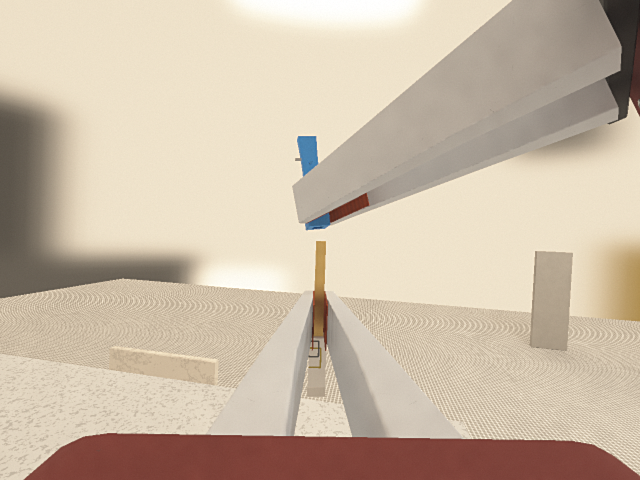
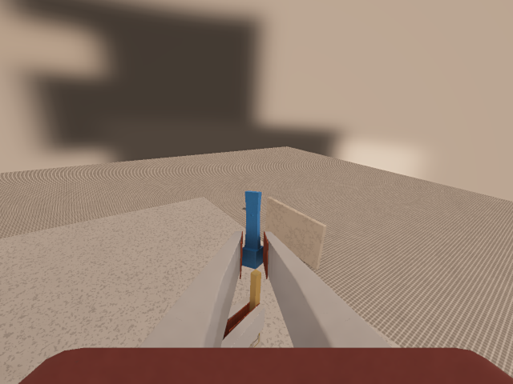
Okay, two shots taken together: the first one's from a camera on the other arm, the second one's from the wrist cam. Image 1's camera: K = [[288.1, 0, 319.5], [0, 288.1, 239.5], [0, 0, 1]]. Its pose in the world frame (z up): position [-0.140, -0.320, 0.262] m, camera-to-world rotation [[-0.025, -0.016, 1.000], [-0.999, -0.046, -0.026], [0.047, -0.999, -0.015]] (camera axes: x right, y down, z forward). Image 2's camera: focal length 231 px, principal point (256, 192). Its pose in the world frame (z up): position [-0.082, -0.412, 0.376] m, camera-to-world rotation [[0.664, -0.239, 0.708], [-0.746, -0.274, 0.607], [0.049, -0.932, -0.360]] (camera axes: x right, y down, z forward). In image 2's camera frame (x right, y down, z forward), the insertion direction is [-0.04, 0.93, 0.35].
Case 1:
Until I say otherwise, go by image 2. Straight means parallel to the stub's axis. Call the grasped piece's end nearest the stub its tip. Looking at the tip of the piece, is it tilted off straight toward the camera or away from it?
Toward
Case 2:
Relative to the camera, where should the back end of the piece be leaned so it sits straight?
Toward the camera
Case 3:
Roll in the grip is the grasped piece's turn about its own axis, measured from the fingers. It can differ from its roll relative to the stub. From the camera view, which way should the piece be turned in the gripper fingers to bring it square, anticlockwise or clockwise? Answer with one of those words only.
anticlockwise
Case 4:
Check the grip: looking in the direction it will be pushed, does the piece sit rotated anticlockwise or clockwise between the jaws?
It sits rotated clockwise between the jaws.
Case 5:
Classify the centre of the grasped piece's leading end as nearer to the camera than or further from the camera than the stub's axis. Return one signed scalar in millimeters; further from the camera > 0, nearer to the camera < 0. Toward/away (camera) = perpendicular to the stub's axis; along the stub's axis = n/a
0
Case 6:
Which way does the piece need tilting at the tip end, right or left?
Left
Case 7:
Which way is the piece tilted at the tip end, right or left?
Right
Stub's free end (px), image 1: (321, 241)
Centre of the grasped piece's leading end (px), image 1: (317, 227)
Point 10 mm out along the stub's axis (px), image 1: (321, 223)
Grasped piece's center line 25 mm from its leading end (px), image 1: (312, 185)
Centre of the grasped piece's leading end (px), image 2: (252, 264)
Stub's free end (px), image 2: (256, 272)
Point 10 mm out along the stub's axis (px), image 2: (256, 261)
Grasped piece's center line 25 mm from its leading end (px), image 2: (252, 231)
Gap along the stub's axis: 7 mm
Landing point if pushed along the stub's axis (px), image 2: (252, 272)
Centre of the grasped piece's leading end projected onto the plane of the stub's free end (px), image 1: (317, 241)
